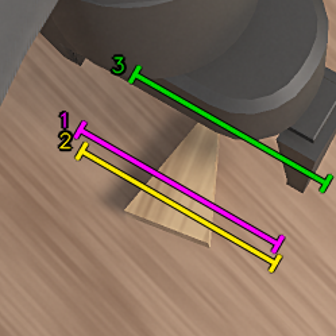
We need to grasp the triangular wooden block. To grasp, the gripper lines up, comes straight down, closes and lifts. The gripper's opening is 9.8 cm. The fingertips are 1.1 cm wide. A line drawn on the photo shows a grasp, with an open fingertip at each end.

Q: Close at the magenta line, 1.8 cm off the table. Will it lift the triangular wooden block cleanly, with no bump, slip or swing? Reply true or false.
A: false
